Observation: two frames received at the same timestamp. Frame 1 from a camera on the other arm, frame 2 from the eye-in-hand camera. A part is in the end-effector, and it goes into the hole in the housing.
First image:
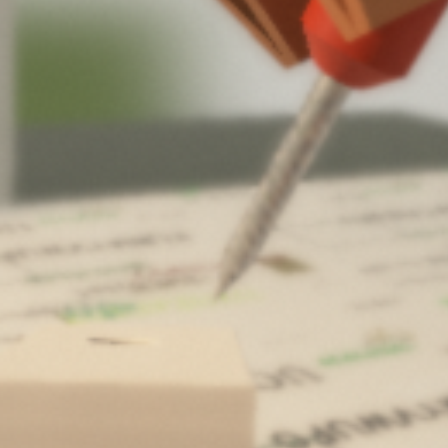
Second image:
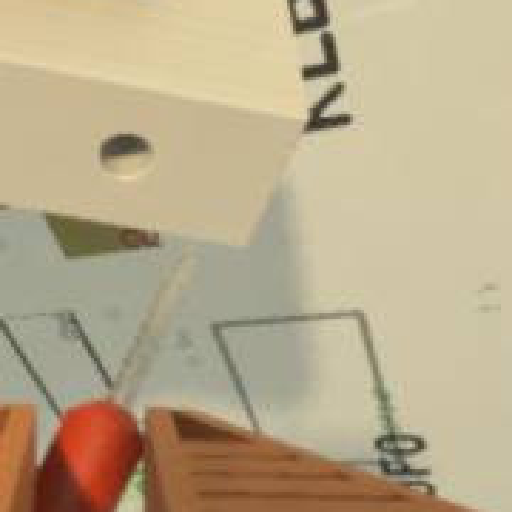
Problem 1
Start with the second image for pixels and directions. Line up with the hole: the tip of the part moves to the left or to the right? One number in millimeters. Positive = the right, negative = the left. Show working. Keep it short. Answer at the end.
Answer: Tip at [196, 243], hole at [125, 157]
Gap along the axis ≈ 2.2 mm
Pushed straight in, it lands at [195, 225]
Its miss has a component of 67.3 px to the right
Scale that way ≈ 11.97 px/mm
Offset = 67.3 / 11.97 = 5.6 mm
=> -5.6
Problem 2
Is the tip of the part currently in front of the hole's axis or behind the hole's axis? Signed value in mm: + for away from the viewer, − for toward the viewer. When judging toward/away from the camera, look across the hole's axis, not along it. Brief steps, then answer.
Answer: The second image: tip at [196, 243], hole at [125, 157]
The first image: tip at [214, 300], hole at [123, 340]
Let g be the gap along the axis, d the offset away from the second image's camera, and s the offset to the right in the second image
s ≈ 5.6 mm
In the second image it looks 7.2 mm out along the axis: 0.62 g + 0.78 d - 0.04 s = 7.2
In the first image it looks 2.8 mm out along the axis: 1.0 g + 0.02 d + 0.09 s = 2.8
Solving: g = 2.1 mm, d = 7.8 mm
=> 7.8
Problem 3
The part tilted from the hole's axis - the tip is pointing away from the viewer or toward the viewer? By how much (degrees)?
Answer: toward, 20 deg
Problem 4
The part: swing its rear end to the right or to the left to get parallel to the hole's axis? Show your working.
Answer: Tip at [196, 243]
20 mm back along its center line: [96, 449]
If it were straight, that would be at [210, 433]
The difference has a component of 115.5 px to the left
At about 12.97 px/mm, that's 115.5 / 12.97 = 8.9 mm
Its rear end leans asin(8.9 / 20) = 26° that way, so its tip points to the right
=> right
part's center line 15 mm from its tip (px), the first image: [327, 96]
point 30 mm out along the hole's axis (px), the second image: [127, 466]
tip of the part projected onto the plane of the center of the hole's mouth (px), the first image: [213, 332]
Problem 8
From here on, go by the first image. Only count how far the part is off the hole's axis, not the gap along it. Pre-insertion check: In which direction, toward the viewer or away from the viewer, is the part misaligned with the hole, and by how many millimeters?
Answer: Away from the viewer, 7.6 mm
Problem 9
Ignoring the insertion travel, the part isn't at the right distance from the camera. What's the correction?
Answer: Bring it closer to the camera.
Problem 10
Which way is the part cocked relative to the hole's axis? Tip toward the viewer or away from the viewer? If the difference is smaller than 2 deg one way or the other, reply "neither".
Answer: away
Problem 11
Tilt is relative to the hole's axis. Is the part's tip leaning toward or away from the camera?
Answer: It's leaning away from the camera.
